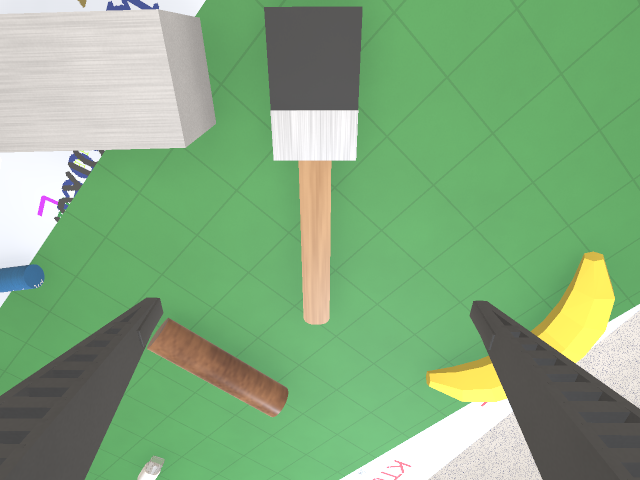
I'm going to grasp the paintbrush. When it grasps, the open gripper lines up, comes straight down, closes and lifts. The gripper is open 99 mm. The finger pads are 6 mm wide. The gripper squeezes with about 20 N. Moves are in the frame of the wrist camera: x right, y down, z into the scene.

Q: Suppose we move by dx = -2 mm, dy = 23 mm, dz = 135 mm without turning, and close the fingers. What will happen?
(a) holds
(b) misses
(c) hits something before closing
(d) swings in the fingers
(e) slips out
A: a

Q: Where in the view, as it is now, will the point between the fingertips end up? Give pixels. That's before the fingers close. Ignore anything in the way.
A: [316, 304]
